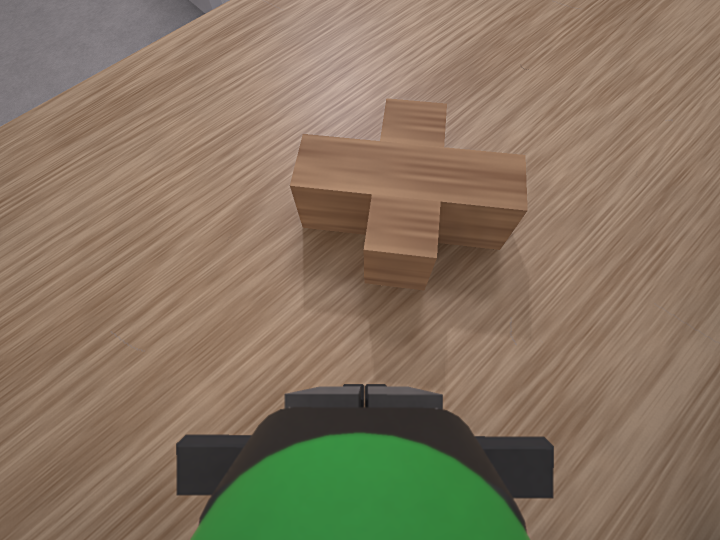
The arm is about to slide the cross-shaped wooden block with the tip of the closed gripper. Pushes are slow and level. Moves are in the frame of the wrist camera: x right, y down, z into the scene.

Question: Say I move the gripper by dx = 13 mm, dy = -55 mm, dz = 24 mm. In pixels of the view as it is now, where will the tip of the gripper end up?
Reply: (394, 250)

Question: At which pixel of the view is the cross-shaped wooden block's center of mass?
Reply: (405, 194)

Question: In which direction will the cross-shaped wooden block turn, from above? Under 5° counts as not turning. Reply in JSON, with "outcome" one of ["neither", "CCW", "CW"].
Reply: {"outcome": "neither"}

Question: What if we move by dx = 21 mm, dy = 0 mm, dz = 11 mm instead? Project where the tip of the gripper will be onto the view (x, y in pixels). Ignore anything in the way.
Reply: (415, 384)

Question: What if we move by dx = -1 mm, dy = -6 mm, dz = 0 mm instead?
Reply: (361, 377)
